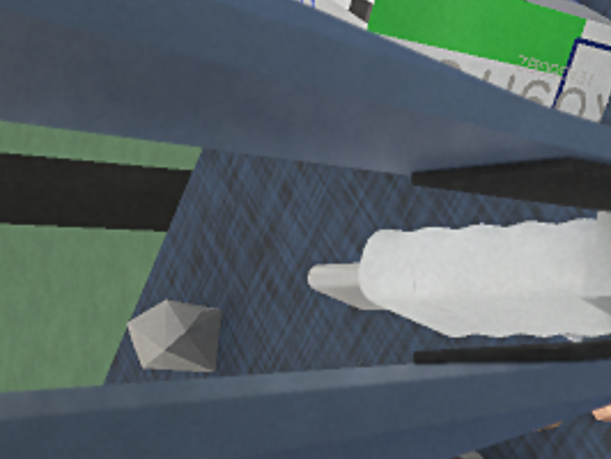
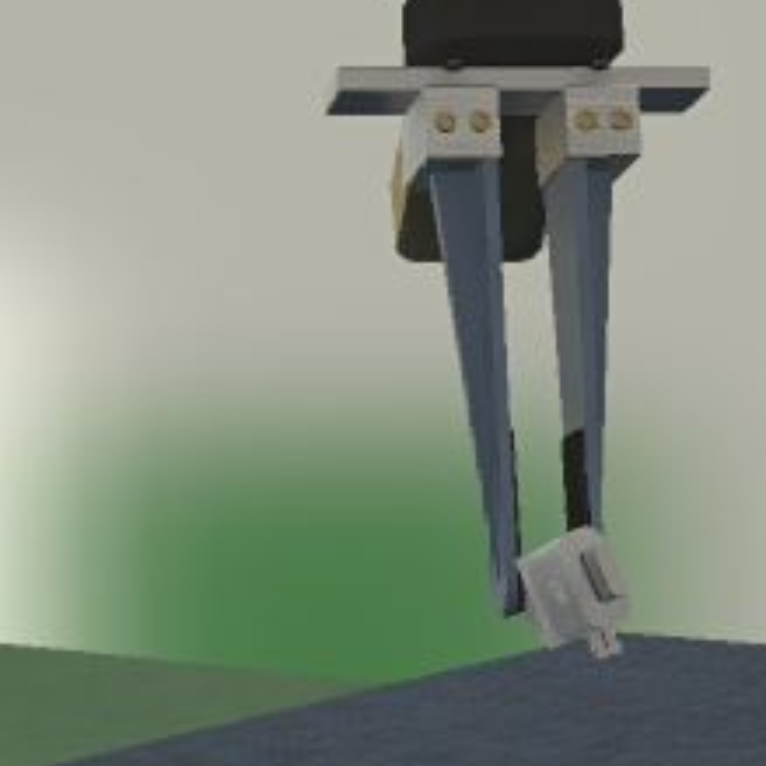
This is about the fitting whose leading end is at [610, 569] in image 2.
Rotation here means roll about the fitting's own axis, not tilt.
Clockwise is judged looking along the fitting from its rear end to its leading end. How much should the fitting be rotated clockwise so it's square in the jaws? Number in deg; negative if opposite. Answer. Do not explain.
-19.9
